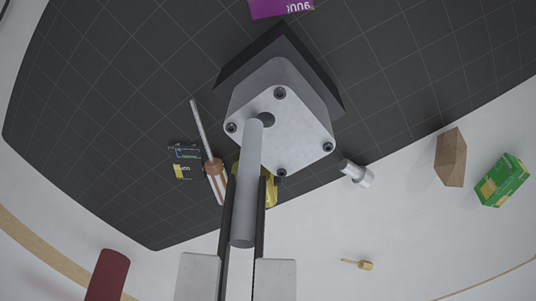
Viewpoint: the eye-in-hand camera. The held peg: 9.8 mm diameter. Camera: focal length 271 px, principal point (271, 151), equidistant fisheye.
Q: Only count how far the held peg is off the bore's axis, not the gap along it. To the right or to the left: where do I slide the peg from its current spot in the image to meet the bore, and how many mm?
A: To the right, 5.7 mm
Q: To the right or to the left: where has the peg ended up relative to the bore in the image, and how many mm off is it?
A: To the left, 5.7 mm
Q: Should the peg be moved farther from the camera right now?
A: No
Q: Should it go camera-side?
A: Yes.
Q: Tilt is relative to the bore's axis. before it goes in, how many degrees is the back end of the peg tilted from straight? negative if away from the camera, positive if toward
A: -7.8°
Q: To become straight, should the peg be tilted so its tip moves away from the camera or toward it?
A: It should be tilted so its tip moves away from the camera.
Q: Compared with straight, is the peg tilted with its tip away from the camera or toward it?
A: It's tilted with its tip toward the camera.
